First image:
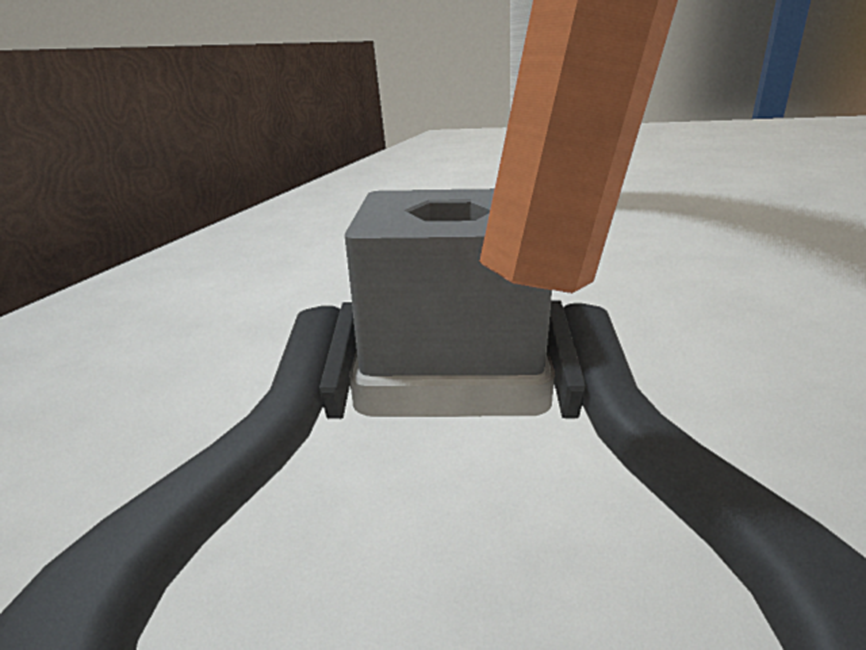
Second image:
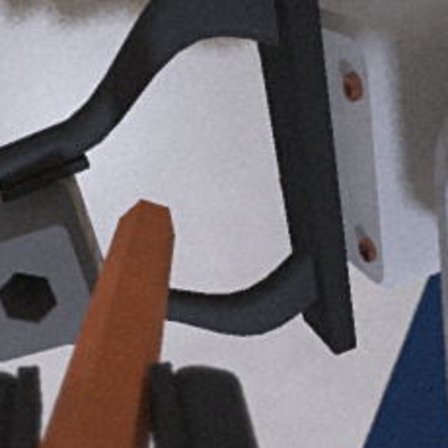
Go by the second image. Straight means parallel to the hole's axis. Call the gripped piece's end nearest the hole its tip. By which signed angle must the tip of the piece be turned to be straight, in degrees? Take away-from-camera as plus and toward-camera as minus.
-8.4°
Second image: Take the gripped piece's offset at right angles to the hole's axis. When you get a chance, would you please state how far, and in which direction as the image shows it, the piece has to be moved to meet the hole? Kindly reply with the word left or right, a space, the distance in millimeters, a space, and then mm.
left 23.4 mm
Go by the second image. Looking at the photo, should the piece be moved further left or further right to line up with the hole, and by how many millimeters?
Further left, 23.4 mm
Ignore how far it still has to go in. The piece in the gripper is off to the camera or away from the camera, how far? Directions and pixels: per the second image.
To the camera, 15.7 mm.
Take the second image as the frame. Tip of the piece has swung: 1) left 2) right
2
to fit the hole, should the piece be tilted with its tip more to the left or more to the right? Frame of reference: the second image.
left
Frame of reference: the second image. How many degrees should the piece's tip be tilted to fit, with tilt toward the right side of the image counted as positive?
-8.5°
